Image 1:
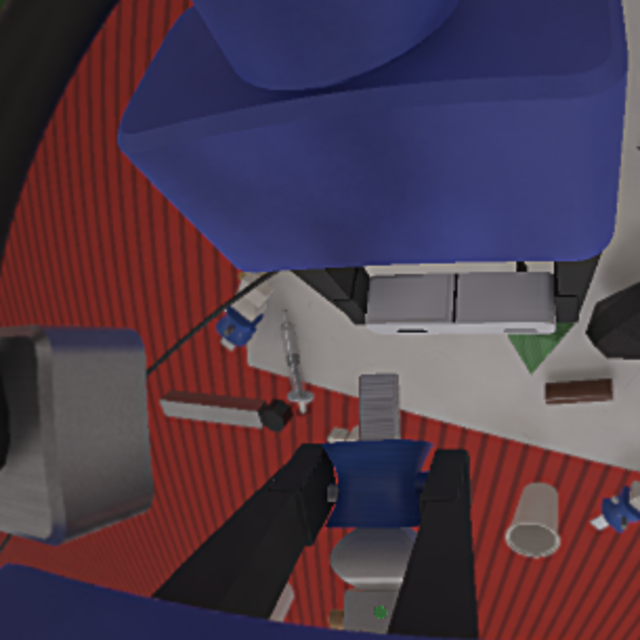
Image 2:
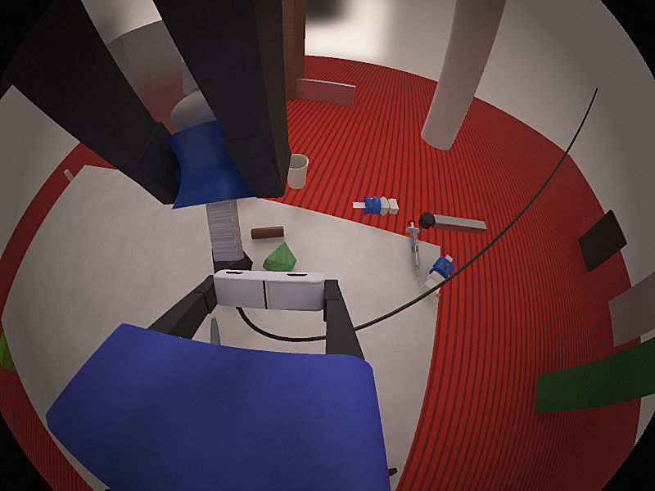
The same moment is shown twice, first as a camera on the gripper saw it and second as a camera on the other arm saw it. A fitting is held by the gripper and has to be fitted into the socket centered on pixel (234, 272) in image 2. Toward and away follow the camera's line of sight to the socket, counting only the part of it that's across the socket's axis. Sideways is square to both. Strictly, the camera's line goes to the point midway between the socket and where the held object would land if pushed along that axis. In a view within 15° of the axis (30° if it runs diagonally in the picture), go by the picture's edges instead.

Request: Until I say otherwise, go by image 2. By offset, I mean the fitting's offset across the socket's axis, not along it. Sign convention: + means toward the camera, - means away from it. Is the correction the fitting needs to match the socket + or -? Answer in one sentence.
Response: The correction is -.
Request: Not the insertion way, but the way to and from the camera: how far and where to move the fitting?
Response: 74.6 mm farther from the camera
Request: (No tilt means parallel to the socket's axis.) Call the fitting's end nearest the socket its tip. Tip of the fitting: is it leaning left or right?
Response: Right.
